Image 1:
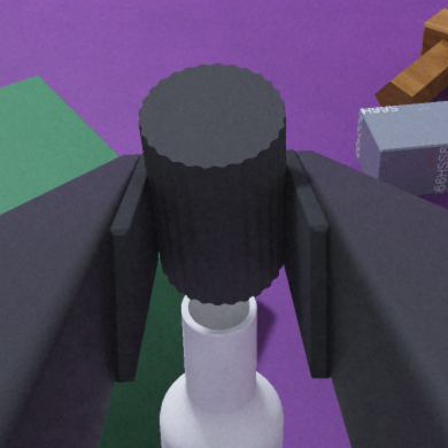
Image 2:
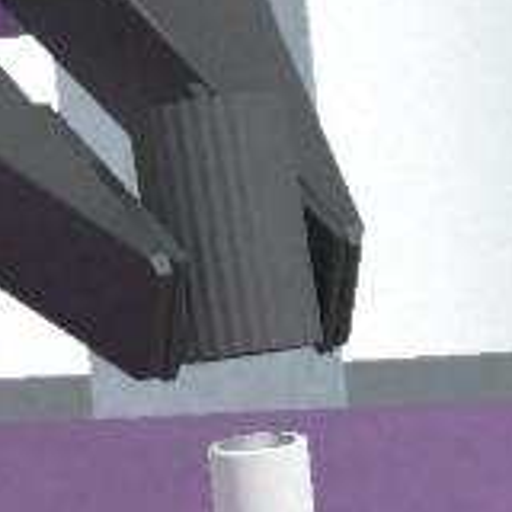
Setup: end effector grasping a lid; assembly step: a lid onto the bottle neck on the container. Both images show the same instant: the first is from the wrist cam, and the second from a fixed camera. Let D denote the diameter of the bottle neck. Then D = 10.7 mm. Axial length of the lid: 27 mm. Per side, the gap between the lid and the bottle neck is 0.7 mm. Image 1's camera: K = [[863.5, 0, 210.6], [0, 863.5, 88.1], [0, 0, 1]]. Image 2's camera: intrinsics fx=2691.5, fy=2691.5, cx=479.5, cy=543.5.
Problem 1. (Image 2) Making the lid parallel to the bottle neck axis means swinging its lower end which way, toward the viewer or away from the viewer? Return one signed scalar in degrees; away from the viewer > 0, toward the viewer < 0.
10.7

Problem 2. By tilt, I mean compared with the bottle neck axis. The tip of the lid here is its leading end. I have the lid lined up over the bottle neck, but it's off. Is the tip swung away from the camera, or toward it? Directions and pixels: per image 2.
Toward the camera.

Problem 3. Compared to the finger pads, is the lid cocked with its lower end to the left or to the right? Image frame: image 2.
left

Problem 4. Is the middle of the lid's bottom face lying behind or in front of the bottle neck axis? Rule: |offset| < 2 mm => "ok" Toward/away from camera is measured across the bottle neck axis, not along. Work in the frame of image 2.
ok

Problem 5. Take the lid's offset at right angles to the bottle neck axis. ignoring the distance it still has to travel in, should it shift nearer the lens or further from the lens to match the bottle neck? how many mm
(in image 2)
further from the lens, 0.8 mm

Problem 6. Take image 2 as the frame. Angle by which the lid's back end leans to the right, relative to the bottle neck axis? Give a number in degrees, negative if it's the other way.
-2.9

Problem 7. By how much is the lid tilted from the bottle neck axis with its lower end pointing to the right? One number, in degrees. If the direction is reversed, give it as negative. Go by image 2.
2.9

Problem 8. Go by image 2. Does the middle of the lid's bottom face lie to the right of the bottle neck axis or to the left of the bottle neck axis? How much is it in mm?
0.3 mm left

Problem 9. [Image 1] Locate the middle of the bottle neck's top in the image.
(219, 306)

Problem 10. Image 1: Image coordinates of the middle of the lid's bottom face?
(222, 251)

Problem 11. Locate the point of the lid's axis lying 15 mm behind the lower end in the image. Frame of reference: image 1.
(216, 178)

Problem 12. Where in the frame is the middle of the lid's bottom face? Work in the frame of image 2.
(245, 354)

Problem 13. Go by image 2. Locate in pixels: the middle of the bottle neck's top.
(257, 442)

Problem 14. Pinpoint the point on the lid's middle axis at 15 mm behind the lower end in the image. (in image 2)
(223, 215)

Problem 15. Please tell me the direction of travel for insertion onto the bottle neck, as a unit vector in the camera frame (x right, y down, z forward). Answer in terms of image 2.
[0.08, 0.97, 0.23]

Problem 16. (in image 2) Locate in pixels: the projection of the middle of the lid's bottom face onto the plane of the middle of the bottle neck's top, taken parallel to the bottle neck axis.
(254, 444)

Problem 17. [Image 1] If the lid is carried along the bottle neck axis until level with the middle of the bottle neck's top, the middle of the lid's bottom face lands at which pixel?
(223, 303)
